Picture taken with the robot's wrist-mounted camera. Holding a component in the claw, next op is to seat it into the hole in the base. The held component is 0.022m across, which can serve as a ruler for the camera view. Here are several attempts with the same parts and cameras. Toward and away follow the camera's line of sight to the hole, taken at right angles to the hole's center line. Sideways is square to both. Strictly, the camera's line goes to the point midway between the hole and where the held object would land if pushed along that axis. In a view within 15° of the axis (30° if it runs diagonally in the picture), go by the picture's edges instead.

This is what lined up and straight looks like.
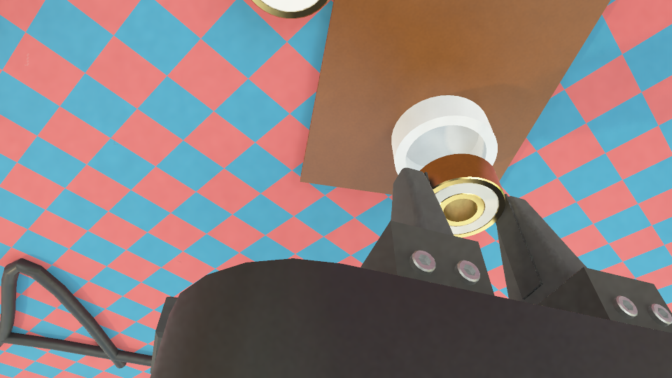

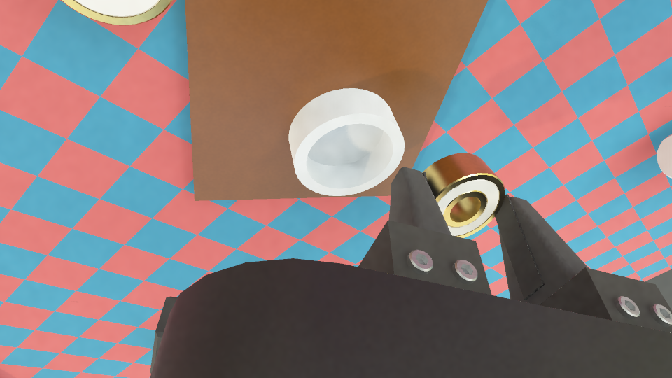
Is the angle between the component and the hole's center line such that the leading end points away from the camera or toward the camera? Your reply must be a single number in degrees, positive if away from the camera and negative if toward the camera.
6

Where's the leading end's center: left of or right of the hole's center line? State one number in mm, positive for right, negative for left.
20

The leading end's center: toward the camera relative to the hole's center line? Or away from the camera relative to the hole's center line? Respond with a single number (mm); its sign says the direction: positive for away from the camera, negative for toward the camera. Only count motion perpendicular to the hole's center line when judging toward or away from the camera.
17

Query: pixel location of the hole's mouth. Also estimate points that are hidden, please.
(350, 158)

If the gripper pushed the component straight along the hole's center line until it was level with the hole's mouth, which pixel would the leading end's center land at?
(437, 166)

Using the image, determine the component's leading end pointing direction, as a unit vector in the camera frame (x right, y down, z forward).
[-0.28, -0.62, 0.74]

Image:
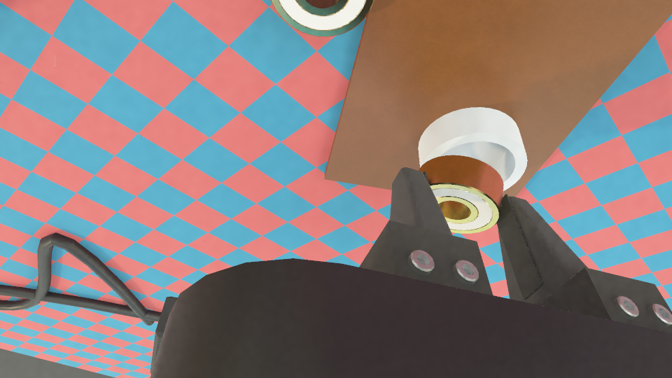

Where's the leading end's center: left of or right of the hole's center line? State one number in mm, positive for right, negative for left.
-4

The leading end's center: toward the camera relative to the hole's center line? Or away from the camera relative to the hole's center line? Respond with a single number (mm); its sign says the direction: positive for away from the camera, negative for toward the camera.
-5

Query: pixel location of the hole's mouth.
(472, 169)

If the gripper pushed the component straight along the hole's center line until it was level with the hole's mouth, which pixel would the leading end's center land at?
(455, 160)

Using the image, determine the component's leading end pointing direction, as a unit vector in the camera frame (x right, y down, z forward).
[0.30, -0.79, 0.53]

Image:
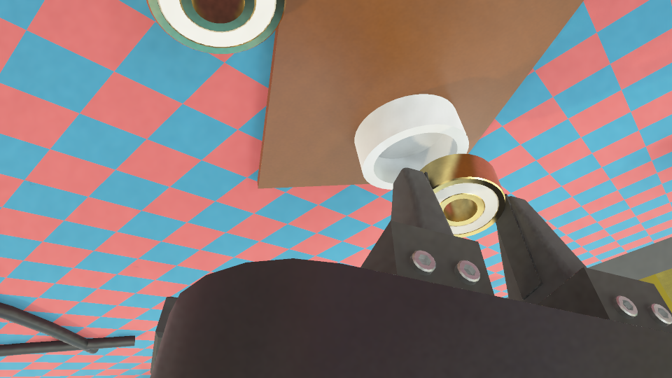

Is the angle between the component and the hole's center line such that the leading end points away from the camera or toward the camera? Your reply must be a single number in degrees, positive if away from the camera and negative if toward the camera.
18

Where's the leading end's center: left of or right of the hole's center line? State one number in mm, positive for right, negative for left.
7

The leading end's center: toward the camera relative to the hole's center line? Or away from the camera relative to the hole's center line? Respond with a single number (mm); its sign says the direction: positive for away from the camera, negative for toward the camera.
6

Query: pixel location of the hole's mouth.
(415, 160)

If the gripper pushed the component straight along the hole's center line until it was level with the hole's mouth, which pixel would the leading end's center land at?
(444, 162)

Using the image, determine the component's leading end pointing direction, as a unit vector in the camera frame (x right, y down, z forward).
[0.00, -0.69, 0.72]

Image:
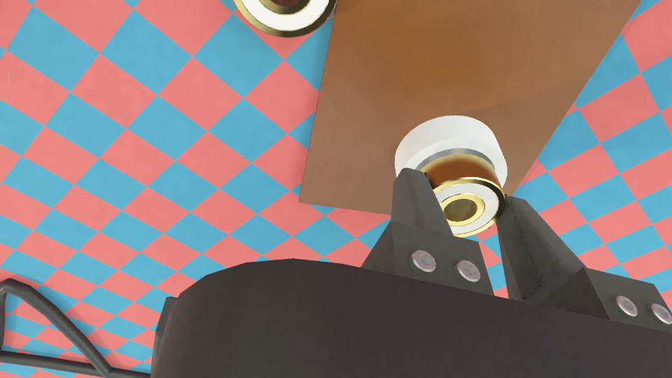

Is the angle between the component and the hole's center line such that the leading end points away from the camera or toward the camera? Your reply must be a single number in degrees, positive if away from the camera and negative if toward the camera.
0

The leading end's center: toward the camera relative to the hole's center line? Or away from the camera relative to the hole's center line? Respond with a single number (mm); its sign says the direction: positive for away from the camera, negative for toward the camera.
0

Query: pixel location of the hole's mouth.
(451, 181)

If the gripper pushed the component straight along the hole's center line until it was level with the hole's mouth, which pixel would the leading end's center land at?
(451, 180)

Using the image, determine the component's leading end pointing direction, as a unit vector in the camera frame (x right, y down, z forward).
[-0.01, -0.69, 0.72]

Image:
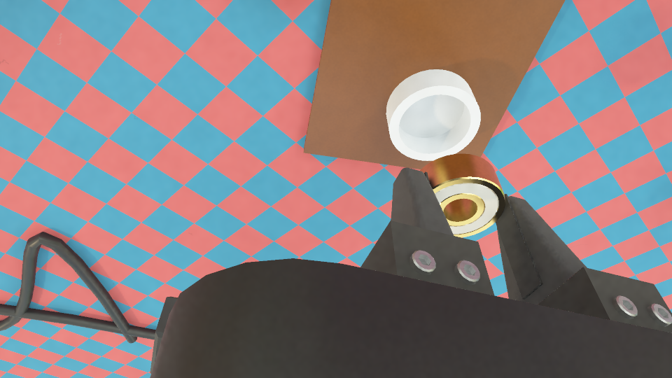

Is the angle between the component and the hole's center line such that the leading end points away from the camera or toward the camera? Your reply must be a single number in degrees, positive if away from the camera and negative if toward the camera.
0

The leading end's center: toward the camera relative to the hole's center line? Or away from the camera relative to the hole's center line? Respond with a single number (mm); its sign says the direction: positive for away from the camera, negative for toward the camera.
-2

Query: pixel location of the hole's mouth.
(434, 125)

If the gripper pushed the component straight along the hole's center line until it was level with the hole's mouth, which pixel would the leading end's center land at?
(433, 120)

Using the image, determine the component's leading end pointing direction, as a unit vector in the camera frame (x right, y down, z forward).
[0.00, -0.69, 0.72]

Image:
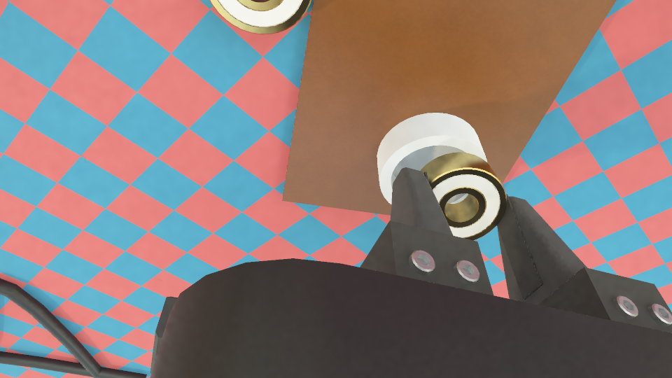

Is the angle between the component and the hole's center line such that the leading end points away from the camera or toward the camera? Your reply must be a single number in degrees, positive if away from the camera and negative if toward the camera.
14

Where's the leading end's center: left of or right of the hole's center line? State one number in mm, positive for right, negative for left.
4

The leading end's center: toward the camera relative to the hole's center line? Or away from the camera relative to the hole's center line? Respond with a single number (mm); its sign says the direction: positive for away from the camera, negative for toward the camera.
3

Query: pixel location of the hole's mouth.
(433, 178)

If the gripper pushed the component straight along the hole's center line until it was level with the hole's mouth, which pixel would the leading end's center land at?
(451, 182)

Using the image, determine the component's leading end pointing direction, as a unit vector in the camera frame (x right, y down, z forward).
[0.01, -0.49, 0.87]

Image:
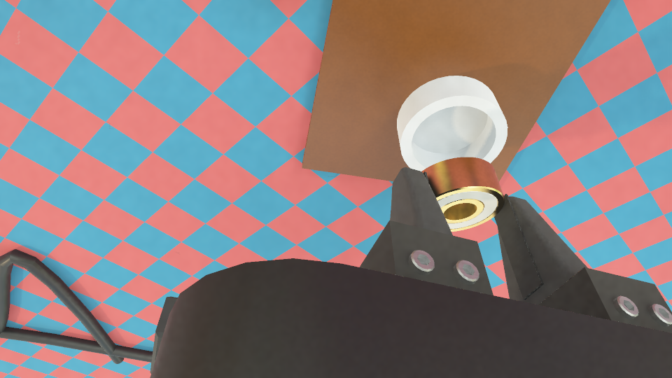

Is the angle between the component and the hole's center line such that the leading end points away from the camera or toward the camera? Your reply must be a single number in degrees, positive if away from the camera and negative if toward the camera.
-14

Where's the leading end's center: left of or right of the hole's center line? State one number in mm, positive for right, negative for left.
-3

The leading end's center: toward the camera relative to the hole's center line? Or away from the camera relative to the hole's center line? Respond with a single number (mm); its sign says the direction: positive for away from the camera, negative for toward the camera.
4

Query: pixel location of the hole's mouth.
(453, 141)

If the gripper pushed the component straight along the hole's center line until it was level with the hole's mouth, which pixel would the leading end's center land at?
(444, 156)

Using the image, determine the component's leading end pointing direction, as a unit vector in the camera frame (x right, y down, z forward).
[-0.09, -0.83, 0.55]
